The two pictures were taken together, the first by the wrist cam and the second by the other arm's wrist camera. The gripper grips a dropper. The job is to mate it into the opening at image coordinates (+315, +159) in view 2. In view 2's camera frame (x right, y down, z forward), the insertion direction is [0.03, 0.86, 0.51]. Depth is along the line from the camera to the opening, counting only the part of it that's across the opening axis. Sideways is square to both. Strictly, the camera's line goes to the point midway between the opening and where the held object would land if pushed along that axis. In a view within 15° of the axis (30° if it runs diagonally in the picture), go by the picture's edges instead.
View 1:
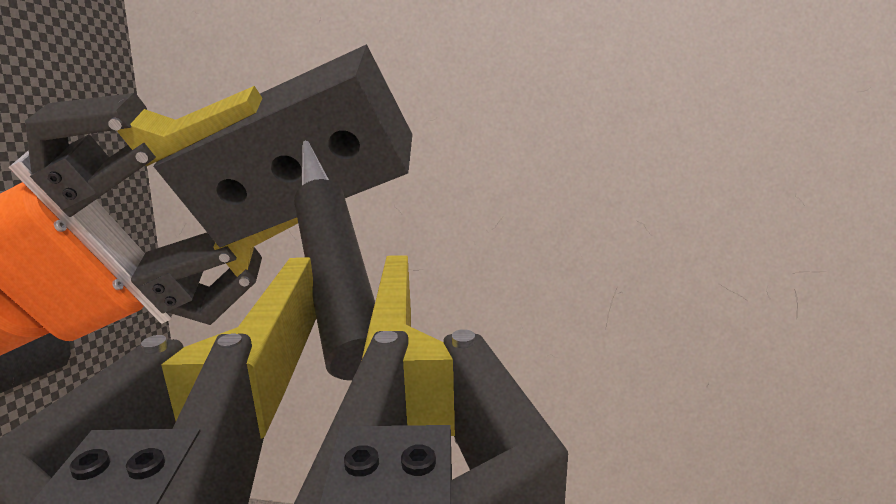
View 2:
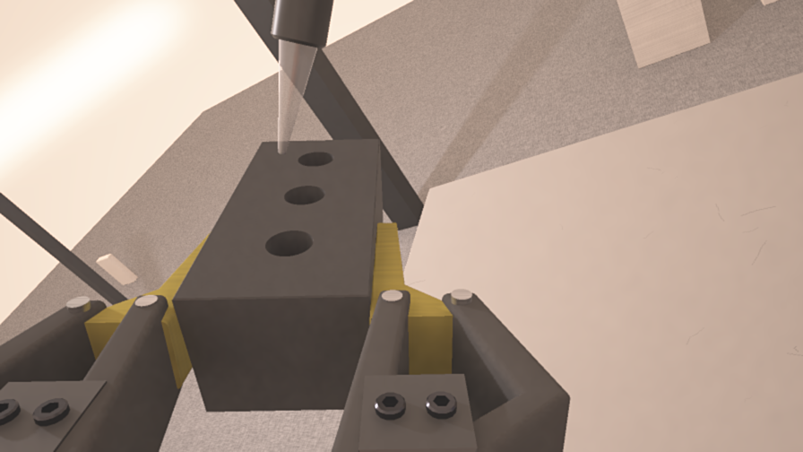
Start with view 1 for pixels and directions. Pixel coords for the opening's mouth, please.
(344, 145)
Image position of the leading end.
(305, 143)
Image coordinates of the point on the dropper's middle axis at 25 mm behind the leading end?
(315, 182)
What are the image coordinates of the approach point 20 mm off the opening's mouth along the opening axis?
(336, 169)
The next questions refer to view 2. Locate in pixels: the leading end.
(281, 153)
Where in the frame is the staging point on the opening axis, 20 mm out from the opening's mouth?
(309, 101)
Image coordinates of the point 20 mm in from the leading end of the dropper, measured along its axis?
(291, 89)
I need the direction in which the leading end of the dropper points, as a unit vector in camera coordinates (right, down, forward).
[-0.21, 0.93, 0.30]
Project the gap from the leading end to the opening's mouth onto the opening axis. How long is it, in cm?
0.7 cm
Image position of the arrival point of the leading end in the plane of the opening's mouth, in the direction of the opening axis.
(284, 172)
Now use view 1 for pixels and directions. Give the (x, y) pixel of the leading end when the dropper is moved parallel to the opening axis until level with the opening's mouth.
(309, 135)
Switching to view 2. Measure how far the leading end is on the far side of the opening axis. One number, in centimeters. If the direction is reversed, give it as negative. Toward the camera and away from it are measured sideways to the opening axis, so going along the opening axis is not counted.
-0.8
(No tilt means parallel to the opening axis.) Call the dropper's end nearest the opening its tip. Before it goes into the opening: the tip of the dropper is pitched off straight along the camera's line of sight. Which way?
Toward the lens
